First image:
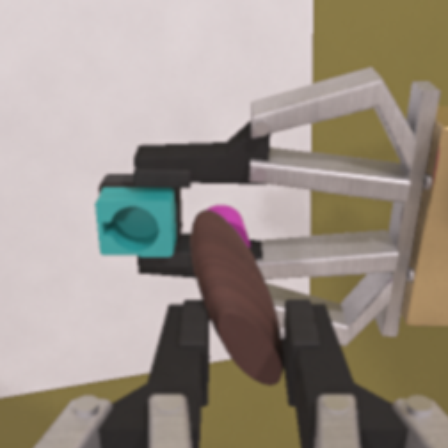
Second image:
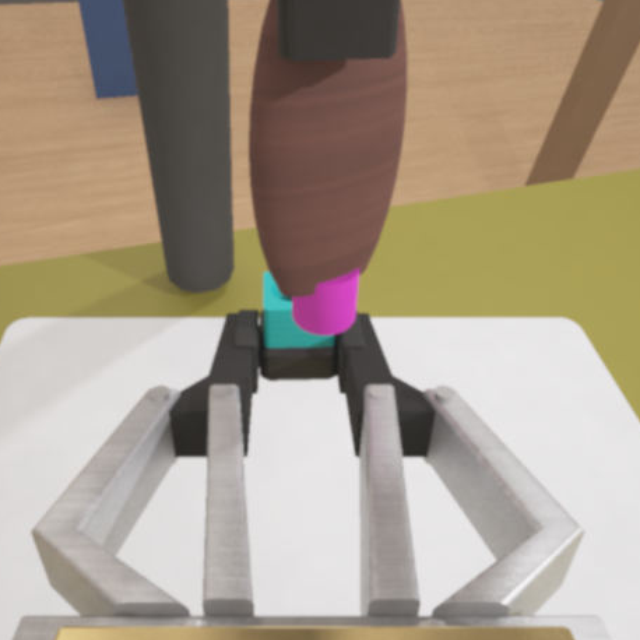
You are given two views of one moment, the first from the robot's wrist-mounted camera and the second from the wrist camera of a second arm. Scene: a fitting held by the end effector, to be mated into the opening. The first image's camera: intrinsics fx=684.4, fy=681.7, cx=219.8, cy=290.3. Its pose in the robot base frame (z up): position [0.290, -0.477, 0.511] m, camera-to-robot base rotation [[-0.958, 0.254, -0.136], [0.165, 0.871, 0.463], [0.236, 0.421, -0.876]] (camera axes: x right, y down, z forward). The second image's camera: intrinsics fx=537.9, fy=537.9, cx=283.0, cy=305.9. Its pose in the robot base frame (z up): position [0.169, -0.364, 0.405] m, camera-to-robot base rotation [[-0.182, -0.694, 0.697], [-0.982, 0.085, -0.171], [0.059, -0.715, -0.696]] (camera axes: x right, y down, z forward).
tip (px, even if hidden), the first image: [219, 225]
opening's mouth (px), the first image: [134, 229]
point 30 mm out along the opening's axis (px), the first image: [119, 270]
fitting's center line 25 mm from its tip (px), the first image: [228, 261]
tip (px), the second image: [323, 316]
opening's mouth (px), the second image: [297, 289]
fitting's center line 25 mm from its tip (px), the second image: [327, 222]
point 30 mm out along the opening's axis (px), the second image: [299, 187]
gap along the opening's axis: 7.0 mm
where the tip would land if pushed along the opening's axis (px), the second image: [322, 341]
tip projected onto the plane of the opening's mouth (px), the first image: [220, 217]

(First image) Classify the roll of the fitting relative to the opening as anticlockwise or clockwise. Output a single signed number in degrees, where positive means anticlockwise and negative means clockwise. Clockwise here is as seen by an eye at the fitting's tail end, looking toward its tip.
32

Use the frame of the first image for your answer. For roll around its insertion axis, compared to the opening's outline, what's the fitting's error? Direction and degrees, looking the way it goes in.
Counterclockwise 32°

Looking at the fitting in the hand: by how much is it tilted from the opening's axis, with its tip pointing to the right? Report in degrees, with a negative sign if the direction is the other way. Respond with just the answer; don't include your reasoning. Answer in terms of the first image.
-8

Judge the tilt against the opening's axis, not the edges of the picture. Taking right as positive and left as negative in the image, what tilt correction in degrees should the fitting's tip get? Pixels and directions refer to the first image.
8°

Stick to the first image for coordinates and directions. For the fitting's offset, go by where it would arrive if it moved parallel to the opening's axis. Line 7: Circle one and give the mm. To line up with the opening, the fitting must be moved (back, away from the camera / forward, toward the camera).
Back, away from the camera, 11.0 mm

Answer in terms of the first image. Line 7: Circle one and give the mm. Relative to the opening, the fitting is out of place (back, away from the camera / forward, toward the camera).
Forward, toward the camera, 11.0 mm

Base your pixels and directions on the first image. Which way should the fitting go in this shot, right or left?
It should go left.

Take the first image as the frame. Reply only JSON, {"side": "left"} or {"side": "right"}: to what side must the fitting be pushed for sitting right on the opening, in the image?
{"side": "left"}
